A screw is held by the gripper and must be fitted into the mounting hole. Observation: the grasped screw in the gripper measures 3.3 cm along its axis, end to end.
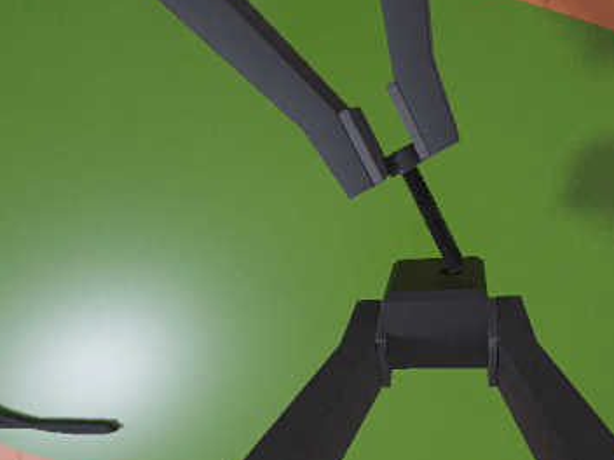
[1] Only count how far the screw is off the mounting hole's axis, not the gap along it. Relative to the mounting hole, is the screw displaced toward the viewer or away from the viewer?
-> Toward the viewer
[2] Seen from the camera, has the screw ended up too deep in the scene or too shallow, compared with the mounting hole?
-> Too shallow
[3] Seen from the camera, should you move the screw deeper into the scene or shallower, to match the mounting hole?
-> Deeper
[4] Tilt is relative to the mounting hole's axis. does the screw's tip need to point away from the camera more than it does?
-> yes
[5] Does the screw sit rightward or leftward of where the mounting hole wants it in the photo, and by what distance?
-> Rightward, 1.9 mm
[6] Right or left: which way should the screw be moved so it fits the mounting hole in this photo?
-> left
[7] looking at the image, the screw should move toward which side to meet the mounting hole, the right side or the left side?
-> the left side
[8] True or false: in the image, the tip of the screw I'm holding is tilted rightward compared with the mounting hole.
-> True
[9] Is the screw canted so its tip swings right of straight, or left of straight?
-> Right
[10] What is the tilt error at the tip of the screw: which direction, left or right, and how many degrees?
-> Right, 23°
